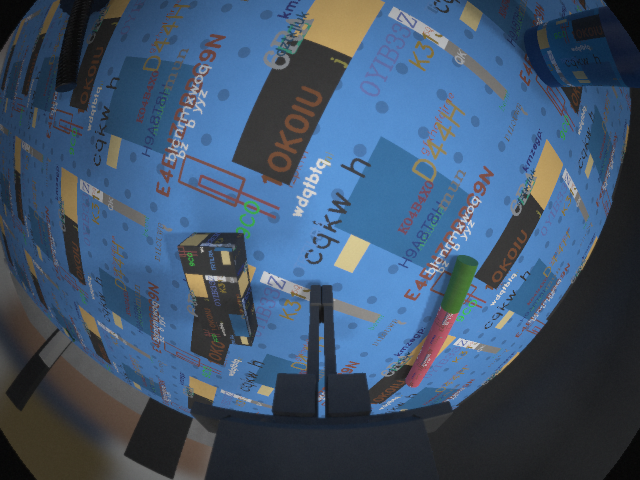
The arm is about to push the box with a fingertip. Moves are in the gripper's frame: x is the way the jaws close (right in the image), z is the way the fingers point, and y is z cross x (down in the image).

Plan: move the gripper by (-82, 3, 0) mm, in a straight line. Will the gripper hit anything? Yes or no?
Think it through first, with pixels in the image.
Path of the gripper's tip: (321, 294) to (205, 293)
Height above the table: 6 mm to 6 mm
After 42 mm, a finger hits the box at (247, 286).
Answer: Yes
